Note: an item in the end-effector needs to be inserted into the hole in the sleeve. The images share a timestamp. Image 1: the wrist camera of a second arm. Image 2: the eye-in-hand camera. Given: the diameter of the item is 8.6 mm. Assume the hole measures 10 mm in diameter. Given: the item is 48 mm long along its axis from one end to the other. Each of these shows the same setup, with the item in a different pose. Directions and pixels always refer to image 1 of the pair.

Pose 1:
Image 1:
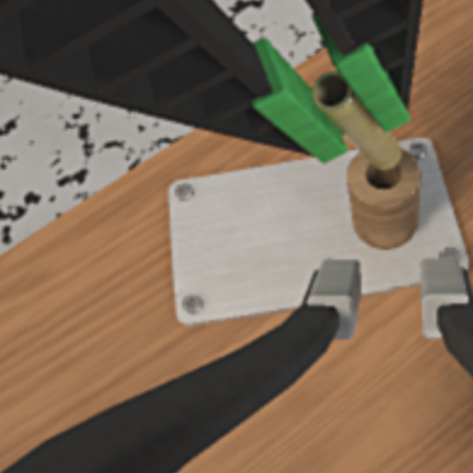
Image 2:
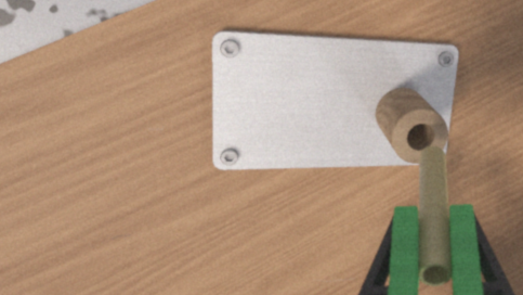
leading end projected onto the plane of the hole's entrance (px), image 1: (386,179)
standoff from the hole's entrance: 1.3 cm

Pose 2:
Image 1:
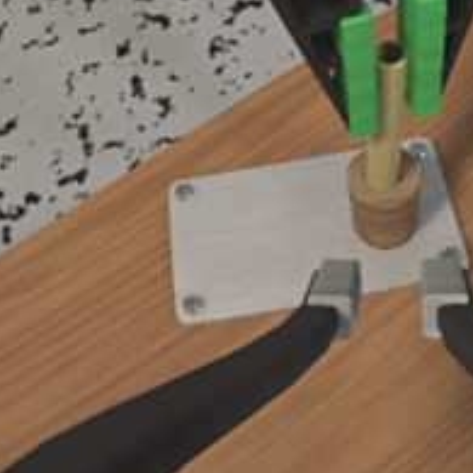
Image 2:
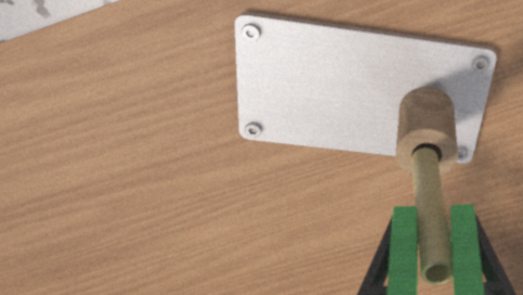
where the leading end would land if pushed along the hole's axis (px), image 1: (382,178)
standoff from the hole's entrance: 0.0 cm
